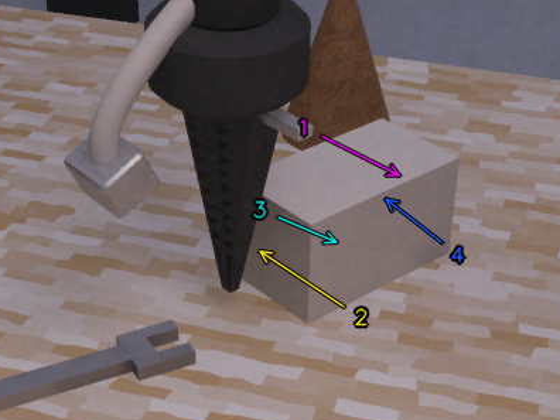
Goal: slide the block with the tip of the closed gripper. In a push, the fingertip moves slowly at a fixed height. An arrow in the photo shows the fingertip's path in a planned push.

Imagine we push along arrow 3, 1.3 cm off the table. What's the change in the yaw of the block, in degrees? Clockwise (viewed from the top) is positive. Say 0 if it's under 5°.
0
